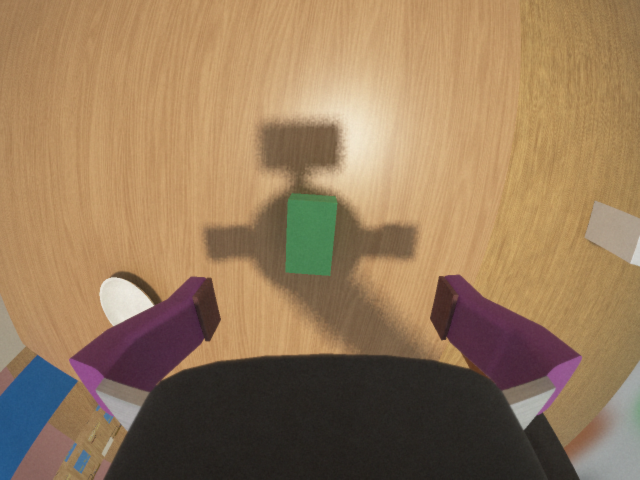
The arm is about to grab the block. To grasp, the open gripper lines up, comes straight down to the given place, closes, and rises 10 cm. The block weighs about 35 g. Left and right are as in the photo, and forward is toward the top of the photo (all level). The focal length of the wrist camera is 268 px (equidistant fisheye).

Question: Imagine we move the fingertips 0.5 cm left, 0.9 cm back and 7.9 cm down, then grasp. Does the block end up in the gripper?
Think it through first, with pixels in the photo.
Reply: Open fingertips: [250, 251] and [387, 250]
Their height above the table: 1.7 cm
Way in: clear.
The fingers overlap it by 0.6 cm from their tips.
Width at the pads: 3.2 cm
Once gripped, the pads press on it head-on.
Weight: about 35 g
Center of mass: [310, 234], 1.1 cm horizontally from the middle of where it's gripped
The pads can hold that.
Answer: Yes

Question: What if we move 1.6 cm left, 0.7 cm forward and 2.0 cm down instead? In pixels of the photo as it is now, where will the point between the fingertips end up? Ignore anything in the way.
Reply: [293, 267]

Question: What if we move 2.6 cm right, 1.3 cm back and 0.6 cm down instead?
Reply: [379, 317]
